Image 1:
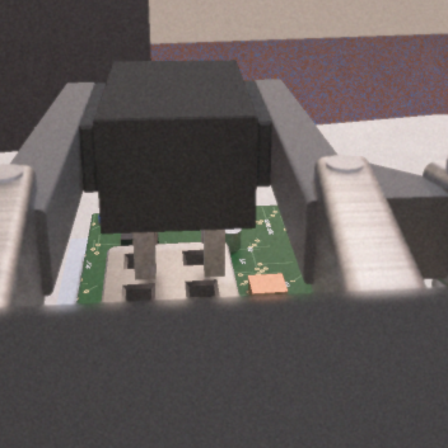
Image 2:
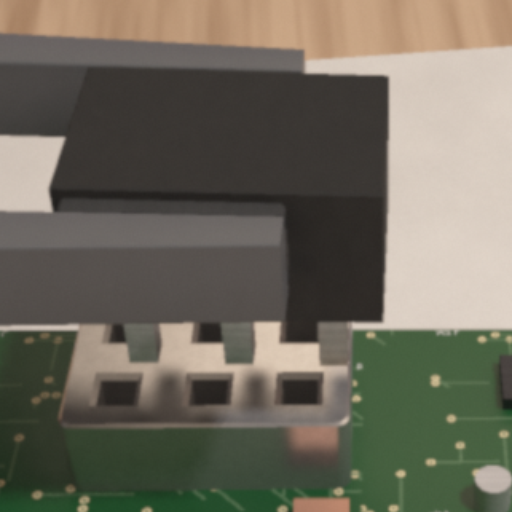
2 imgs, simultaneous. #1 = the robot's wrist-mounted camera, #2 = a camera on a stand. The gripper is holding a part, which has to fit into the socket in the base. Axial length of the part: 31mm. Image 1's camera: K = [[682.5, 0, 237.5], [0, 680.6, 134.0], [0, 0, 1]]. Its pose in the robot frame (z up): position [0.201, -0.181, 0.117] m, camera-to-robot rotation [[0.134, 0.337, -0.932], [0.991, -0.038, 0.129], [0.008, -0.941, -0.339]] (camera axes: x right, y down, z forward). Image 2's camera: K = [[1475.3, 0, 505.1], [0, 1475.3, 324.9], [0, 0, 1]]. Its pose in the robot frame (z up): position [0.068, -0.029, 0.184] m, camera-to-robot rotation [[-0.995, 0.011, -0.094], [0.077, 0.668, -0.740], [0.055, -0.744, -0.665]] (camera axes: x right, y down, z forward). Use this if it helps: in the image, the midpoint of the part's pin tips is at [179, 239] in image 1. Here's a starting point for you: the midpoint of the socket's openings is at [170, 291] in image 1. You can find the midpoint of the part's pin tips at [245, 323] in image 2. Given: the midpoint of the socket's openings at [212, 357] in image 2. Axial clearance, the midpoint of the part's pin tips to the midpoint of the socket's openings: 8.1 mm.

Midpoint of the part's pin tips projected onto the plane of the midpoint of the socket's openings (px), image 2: [248, 368]

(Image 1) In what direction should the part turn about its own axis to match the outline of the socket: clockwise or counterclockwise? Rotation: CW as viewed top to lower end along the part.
Counterclockwise

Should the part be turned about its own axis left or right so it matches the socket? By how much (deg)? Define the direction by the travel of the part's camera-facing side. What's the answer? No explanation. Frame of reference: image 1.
1.6 degrees right

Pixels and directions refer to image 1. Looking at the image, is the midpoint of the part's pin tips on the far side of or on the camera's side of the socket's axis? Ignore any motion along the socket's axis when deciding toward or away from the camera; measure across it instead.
Far side
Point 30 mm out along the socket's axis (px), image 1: [166, 143]
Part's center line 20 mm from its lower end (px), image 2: [234, 202]
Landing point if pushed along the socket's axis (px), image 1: [180, 276]
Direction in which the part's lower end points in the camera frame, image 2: [-0.06, 0.74, 0.67]

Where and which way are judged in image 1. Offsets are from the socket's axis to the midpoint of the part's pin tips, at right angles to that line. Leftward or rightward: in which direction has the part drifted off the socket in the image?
Rightward

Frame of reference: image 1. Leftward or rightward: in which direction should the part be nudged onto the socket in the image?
Leftward
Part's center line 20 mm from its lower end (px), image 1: [177, 143]
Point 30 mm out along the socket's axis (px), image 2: [193, 179]

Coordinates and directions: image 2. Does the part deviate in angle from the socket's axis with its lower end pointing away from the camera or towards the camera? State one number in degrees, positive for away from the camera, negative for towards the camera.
0.0

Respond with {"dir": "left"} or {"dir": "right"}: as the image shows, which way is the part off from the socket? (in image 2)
{"dir": "right"}

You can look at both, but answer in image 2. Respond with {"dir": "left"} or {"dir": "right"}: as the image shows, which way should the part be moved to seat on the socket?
{"dir": "left"}
